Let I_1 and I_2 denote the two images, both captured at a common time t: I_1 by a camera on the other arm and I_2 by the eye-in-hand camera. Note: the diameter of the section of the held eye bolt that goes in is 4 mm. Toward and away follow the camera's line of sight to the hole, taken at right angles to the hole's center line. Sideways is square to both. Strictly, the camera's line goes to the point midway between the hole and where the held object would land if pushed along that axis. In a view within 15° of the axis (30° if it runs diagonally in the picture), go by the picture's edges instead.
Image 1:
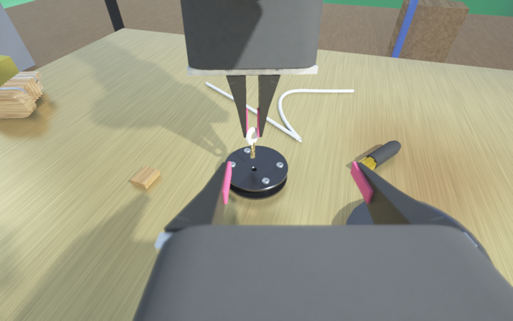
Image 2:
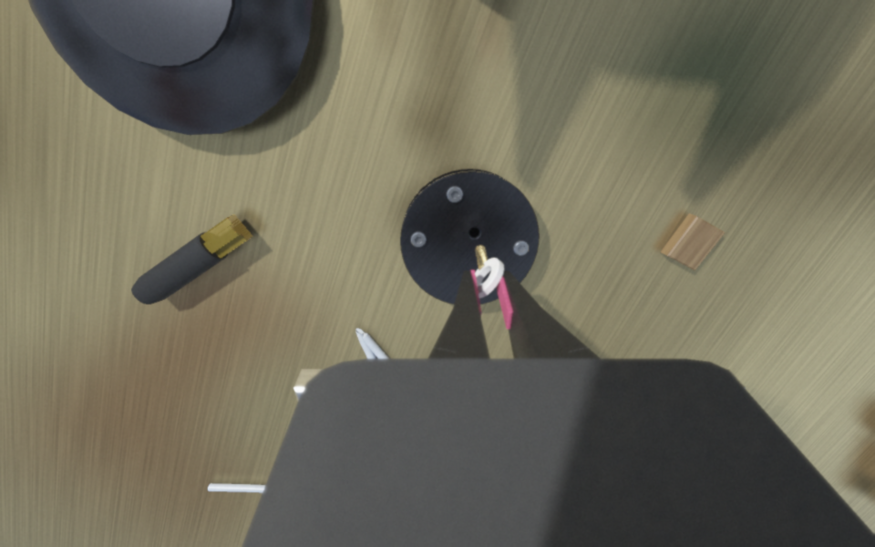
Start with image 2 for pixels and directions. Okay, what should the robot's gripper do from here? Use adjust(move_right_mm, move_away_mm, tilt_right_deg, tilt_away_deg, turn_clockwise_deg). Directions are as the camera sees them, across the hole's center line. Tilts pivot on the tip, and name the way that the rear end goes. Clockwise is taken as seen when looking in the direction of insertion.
adjust(0.5, -3.9, 5, -9, 0)
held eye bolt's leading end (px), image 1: (252,157)
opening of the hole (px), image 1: (254,169)
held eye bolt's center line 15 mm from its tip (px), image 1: (252,142)
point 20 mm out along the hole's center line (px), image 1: (254,151)
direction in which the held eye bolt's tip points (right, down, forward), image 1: [0.00, 0.84, 0.54]
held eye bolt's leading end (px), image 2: (480,249)
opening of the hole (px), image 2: (474,233)
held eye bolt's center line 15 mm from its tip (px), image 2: (484,269)
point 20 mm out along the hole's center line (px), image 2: (480,247)
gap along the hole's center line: 11 mm
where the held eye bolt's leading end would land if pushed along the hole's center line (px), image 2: (477,241)
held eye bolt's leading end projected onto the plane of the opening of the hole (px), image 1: (252,166)
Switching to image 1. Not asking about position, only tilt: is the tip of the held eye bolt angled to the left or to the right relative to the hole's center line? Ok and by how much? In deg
0°
